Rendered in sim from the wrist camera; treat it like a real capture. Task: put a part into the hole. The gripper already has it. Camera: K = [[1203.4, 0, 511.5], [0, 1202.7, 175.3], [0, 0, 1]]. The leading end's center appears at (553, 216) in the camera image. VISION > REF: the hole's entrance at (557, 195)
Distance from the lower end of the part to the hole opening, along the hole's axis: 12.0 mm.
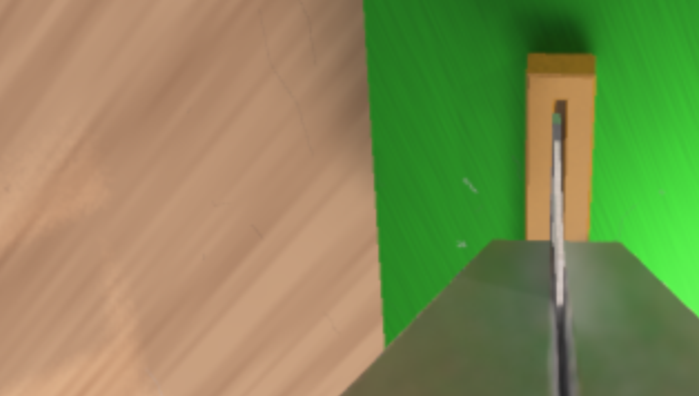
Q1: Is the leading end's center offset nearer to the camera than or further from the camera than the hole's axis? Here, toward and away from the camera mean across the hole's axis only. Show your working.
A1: Leading end at (553, 216), hole at (557, 195)
Gap along the axis ≈ 12.0 mm
Pushed straight in, it lands at (555, 172)
Its miss has a component of 22.6 px nearer to the camera
Scale that way ≈ 6.04 px/mm
Offset = 22.6 / 6.04 = 3.7 mm
So: Nearer

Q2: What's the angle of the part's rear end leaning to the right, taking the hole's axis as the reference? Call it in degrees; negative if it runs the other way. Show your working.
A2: Leading end at (553, 216)
10 mm back along its center line: (554, 250)
If it were straight, that would be at (552, 258)
The difference has a component of 2.1 px to the right
At about 7.93 px/mm, that's 2.1 / 7.93 = 0.3 mm
Its rear end leans asin(0.3 / 10) = 2° that way, so its leading end points to the left
So: 2

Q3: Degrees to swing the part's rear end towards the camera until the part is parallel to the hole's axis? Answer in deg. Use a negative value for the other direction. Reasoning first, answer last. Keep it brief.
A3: If it were straight, the part would be seen about 32° from end-on
It's seen about 25° from end-on
Its rear end leans 32 - 25 = 7° nearer to the camera, so its leading end points further from the camera
So: -7
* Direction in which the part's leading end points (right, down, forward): [0.02, -0.39, 0.92]
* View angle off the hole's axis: 31°
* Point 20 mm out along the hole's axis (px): (555, 274)
